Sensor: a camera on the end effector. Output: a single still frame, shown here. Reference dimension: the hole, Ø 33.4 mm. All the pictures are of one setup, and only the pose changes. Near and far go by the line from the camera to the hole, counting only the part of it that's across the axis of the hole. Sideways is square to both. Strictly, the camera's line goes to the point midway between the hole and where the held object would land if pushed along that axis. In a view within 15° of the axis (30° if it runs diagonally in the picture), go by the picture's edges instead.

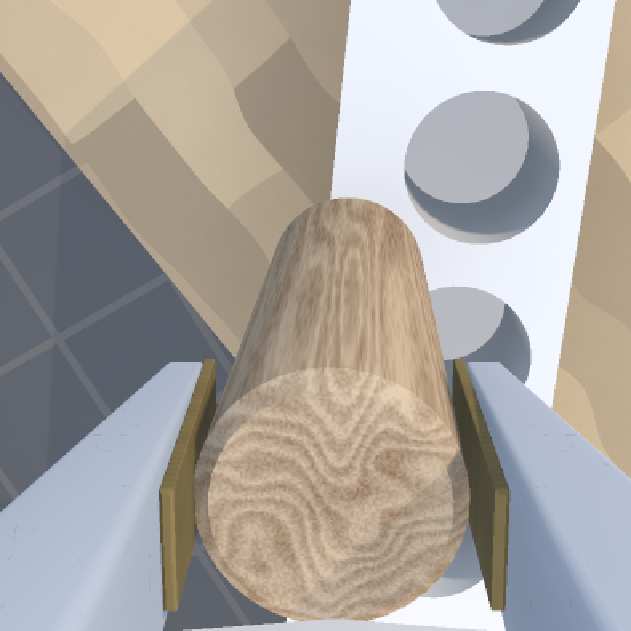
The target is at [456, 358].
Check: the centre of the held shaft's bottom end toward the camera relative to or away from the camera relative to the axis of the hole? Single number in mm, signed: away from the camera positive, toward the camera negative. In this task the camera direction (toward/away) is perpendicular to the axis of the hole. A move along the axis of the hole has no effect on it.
-25.7
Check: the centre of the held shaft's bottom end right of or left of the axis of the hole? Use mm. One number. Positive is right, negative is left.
-21.2
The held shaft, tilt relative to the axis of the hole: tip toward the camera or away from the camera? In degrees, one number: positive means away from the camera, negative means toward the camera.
1
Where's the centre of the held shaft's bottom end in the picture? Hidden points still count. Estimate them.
[347, 269]
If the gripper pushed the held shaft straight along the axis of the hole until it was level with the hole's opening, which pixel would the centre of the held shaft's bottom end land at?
[348, 258]

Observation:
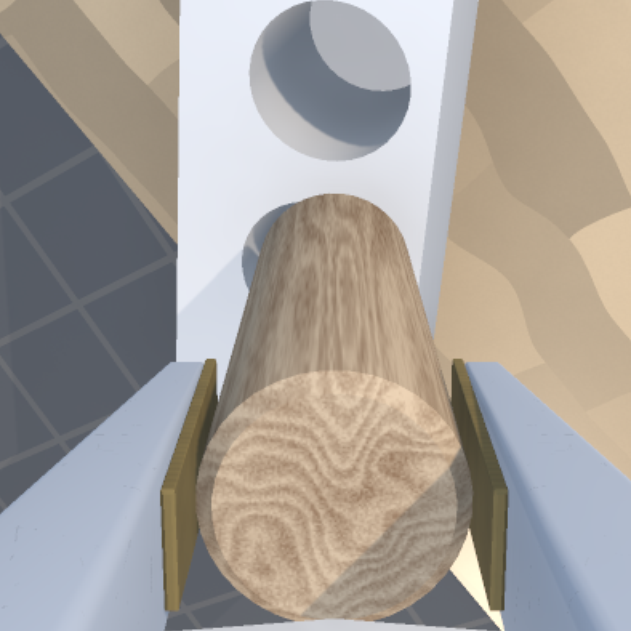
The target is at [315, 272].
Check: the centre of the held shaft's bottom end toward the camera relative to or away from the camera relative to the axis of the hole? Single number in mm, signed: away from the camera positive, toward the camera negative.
-6.6
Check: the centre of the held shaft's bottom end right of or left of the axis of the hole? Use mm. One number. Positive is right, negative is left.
2.9
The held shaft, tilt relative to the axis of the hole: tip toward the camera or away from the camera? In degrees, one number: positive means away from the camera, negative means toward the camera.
18
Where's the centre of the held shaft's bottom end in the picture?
[334, 265]
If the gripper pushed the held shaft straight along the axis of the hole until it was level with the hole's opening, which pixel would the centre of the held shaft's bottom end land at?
[339, 255]

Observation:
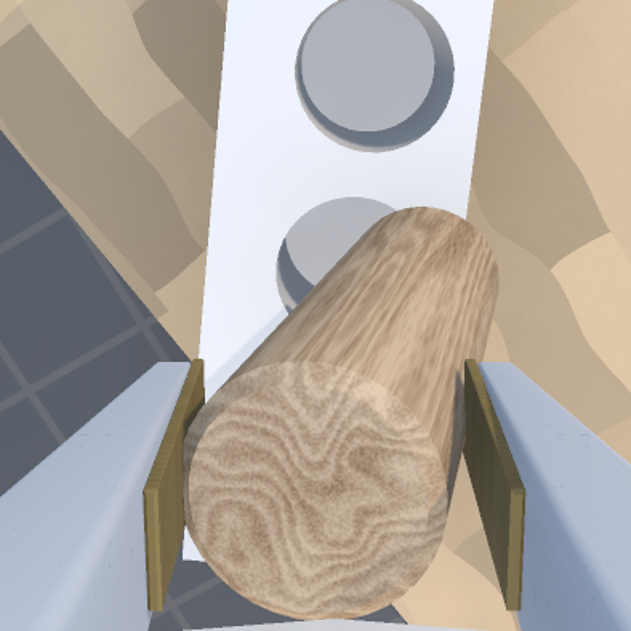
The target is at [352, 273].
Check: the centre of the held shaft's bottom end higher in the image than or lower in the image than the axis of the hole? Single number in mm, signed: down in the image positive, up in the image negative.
-0.3
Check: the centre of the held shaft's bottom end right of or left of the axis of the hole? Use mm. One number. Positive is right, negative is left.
14.8
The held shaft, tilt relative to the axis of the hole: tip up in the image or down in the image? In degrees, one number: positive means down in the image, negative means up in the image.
0
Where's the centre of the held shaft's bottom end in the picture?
[424, 279]
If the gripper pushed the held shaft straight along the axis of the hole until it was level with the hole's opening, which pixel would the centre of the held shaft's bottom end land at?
[421, 271]

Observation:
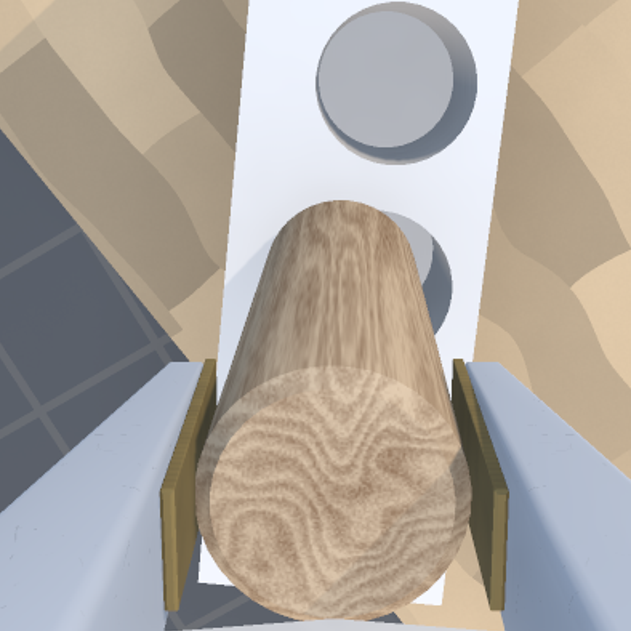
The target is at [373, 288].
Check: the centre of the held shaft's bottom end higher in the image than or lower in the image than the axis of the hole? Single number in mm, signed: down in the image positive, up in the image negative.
-3.6
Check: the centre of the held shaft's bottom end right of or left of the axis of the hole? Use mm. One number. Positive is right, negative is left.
-7.0
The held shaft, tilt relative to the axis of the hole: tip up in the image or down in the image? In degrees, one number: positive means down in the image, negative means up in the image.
-2
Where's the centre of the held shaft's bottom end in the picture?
[340, 272]
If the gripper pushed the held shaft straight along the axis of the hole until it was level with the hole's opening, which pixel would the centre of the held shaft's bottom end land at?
[340, 271]

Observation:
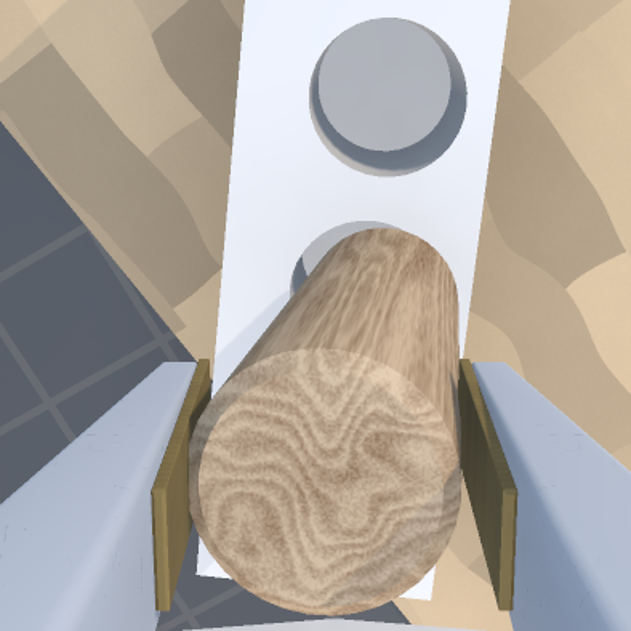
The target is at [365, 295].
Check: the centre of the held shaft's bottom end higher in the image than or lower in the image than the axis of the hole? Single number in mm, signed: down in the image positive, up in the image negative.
-0.9
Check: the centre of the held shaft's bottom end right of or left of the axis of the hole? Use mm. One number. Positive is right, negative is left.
3.8
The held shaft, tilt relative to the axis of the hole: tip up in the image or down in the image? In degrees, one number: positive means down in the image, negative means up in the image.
4
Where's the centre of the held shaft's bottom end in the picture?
[383, 300]
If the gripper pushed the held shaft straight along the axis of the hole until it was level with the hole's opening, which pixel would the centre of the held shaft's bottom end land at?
[383, 292]

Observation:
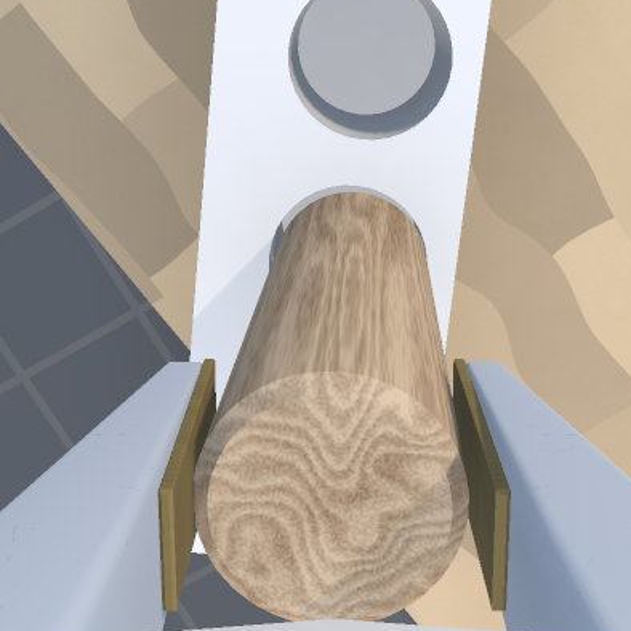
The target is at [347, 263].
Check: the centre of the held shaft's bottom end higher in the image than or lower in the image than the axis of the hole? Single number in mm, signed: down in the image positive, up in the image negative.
0.0
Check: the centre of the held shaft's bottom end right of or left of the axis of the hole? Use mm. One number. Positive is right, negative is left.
0.7
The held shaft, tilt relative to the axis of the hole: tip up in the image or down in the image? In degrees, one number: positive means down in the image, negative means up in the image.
0
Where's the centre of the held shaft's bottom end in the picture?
[351, 263]
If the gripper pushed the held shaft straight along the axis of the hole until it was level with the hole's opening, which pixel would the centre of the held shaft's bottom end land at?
[351, 263]

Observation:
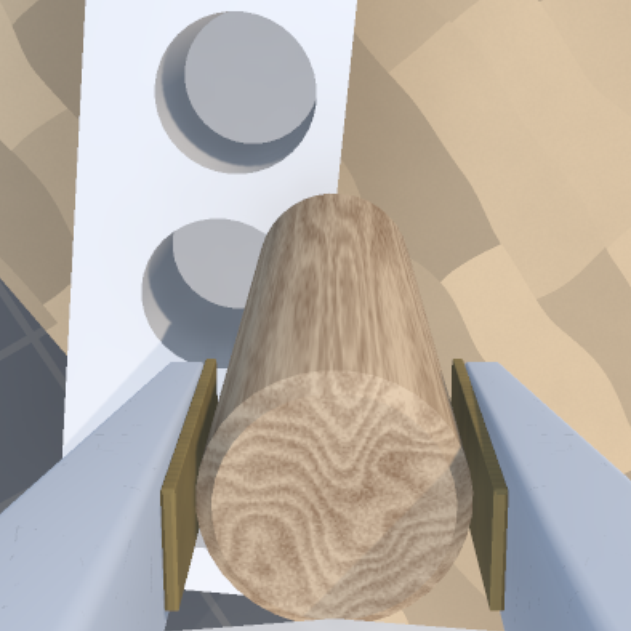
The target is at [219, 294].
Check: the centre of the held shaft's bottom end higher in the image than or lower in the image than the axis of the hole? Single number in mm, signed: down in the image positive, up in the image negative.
-7.1
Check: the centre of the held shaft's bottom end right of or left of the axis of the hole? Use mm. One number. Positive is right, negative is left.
24.7
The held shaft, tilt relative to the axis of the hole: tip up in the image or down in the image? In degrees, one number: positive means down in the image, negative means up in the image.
0
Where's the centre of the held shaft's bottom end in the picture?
[334, 265]
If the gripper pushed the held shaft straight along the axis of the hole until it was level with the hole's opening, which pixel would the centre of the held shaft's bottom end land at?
[334, 262]

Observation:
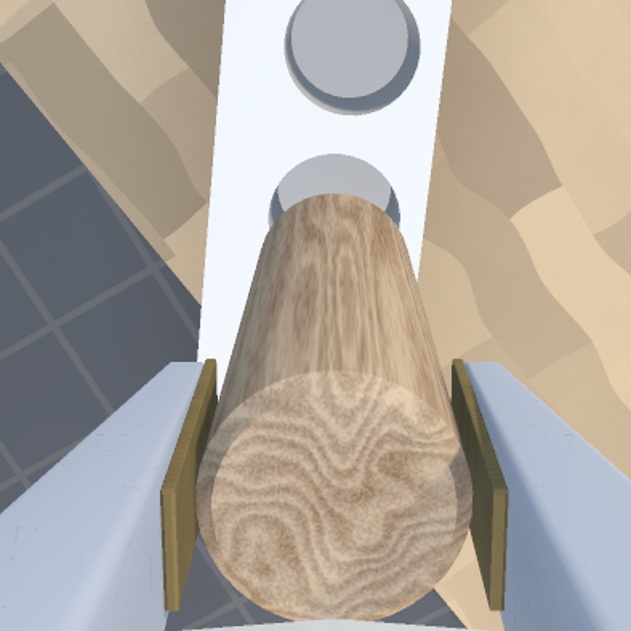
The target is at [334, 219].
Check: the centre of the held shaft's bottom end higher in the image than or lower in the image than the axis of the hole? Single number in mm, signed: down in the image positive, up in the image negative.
0.0
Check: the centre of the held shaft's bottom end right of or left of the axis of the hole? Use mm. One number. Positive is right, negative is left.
0.0
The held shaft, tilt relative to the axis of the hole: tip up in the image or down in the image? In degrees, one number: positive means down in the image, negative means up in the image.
0
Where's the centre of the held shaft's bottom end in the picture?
[334, 265]
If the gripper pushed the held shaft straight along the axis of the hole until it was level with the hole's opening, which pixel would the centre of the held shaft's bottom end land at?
[334, 219]
